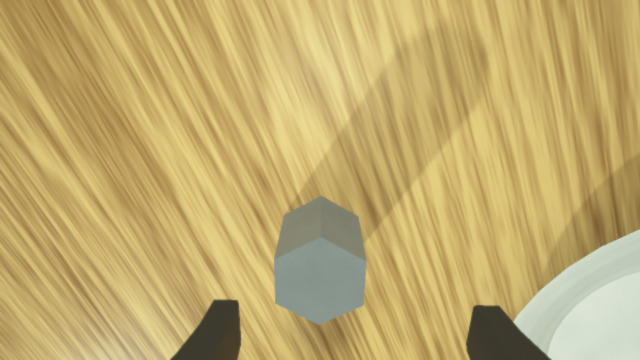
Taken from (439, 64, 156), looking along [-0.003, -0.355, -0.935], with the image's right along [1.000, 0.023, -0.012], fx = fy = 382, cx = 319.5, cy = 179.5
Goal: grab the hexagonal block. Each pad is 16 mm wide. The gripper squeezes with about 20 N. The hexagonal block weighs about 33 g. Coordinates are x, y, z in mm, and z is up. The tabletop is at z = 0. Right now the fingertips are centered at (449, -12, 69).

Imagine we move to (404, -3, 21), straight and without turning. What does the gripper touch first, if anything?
The hexagonal block

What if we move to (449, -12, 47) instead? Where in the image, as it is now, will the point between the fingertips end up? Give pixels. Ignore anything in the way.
(349, 277)

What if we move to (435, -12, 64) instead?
(305, 310)

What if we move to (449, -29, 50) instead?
(347, 323)
